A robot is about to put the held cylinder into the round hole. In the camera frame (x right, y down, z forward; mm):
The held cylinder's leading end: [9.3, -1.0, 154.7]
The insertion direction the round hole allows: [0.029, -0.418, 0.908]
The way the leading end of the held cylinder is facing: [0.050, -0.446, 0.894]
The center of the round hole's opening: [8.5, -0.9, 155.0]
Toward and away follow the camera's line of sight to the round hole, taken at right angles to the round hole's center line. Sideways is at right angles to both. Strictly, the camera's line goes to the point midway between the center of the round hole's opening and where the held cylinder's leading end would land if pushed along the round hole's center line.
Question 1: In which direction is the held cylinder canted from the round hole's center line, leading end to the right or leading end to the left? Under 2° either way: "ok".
ok
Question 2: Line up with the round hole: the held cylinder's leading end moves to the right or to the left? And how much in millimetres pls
1 mm left
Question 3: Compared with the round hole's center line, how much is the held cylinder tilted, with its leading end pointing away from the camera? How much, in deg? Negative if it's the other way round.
-2
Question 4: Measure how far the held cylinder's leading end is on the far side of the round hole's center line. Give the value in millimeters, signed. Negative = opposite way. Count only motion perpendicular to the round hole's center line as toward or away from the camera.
0
